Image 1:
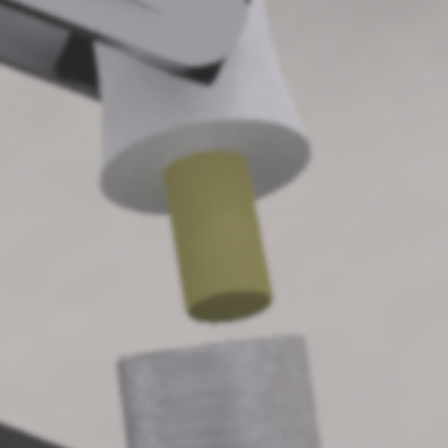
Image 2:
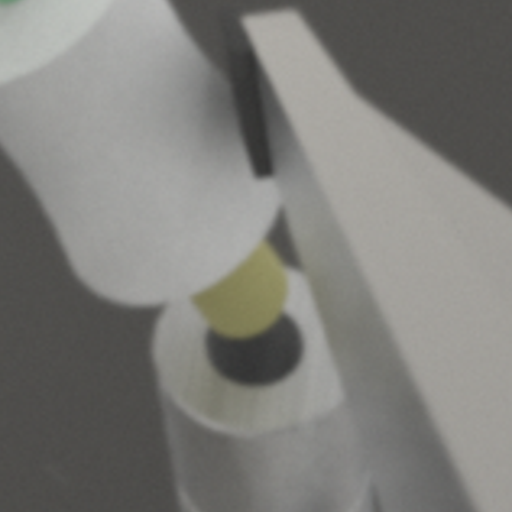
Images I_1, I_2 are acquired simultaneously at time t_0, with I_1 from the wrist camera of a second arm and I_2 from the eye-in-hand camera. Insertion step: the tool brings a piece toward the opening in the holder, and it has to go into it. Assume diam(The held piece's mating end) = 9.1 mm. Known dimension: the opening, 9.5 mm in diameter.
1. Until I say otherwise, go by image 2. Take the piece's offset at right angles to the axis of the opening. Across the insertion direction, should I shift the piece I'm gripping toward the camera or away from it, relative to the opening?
I should shift it toward the camera.
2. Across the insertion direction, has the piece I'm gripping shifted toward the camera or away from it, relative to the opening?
It has shifted away from the camera.
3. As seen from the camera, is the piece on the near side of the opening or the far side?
far
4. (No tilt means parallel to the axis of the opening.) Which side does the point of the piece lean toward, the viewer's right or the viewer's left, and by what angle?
The viewer's right, 20°
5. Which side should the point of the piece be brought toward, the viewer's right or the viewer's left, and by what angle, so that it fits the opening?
The viewer's left, 20°
